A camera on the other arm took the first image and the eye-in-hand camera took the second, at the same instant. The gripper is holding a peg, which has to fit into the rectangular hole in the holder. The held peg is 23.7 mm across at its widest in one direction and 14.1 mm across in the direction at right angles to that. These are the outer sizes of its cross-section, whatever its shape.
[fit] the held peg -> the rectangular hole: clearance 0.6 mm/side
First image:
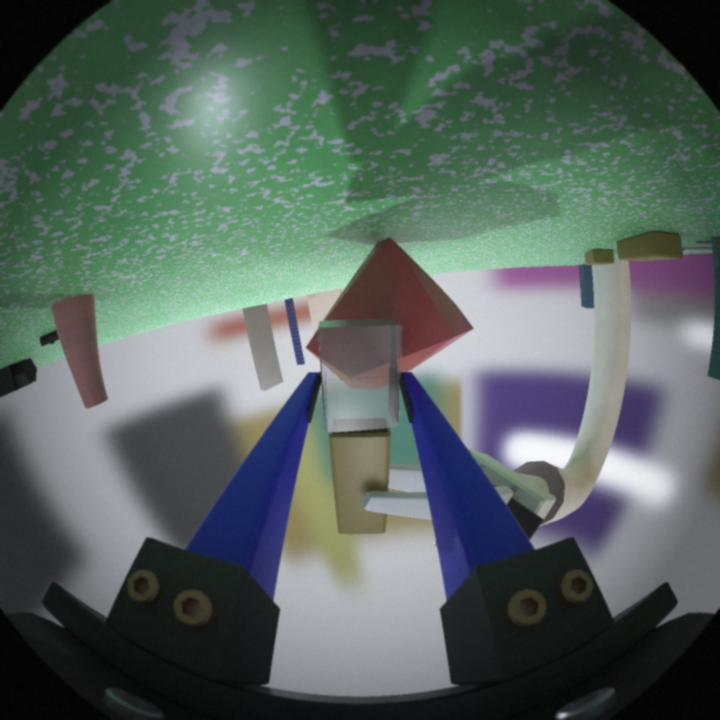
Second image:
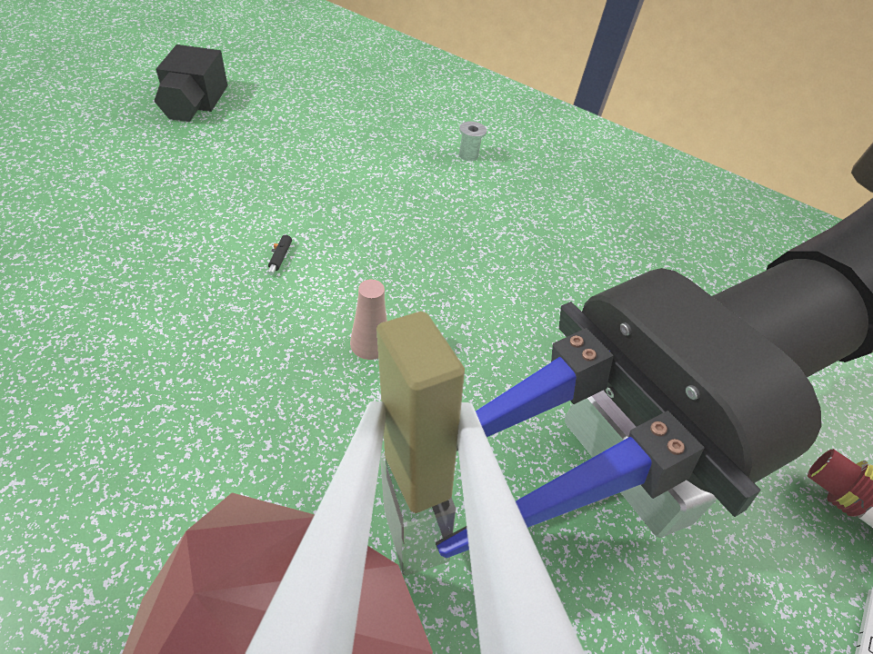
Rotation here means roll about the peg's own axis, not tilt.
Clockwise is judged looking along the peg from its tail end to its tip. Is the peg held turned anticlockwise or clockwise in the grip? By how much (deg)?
Anticlockwise, 25°
